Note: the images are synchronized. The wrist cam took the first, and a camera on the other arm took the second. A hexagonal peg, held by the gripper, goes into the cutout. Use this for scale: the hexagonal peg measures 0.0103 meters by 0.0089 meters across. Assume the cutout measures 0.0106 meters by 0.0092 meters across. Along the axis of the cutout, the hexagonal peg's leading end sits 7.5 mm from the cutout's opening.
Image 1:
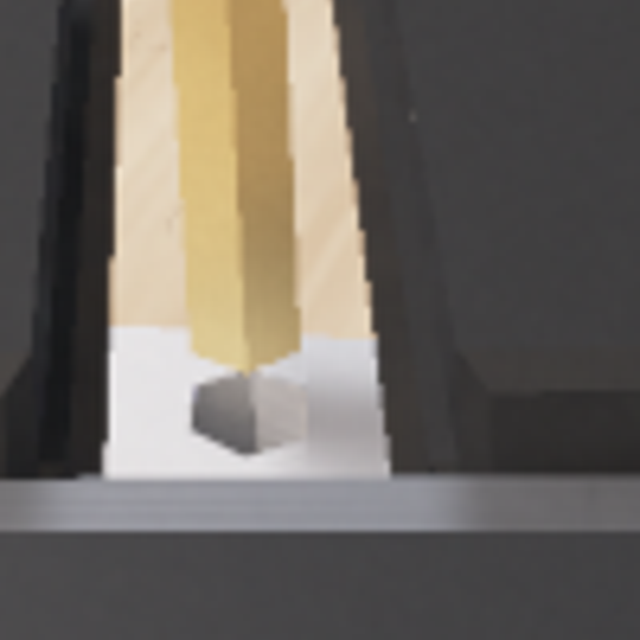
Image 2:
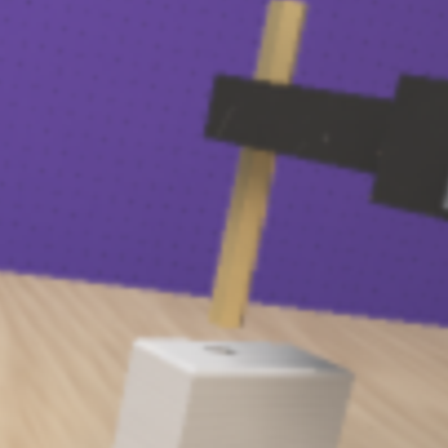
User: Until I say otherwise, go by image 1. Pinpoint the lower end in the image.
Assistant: [244, 331]
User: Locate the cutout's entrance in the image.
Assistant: [248, 409]
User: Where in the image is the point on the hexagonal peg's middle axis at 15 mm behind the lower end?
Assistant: [236, 169]
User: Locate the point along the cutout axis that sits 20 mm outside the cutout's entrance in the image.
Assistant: [238, 199]
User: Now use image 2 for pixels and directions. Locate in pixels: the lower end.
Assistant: [225, 324]
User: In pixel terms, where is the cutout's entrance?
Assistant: [219, 350]
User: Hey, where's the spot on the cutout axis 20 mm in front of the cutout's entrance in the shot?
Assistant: [234, 281]
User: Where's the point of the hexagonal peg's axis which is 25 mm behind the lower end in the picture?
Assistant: [242, 237]
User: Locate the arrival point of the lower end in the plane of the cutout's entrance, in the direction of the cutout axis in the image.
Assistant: [219, 350]
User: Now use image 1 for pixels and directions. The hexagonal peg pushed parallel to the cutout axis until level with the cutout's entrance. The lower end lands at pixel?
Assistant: [247, 409]
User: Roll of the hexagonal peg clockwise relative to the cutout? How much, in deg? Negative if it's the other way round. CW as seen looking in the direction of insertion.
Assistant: -5.7
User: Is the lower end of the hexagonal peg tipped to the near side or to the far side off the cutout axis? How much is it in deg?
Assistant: 0.7 degrees to the near side
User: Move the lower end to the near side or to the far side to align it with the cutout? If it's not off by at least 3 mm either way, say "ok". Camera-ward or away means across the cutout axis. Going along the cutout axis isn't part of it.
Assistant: ok
